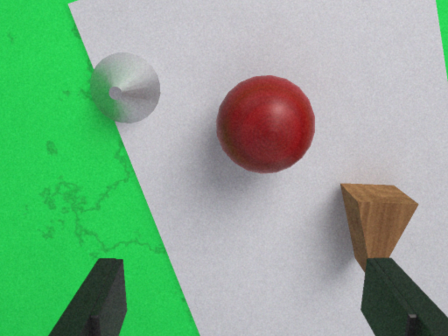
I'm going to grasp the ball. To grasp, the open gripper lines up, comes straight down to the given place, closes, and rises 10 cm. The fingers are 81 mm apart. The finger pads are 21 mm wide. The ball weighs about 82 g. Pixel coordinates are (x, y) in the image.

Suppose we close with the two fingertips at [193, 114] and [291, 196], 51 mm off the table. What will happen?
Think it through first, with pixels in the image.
Way in: clear.
The fingers overlap it by 11 mm from their tips.
They meet a corner or a slope.
That's too steep for friction to hold.
Answer: It slips out of the fingers as they lift.
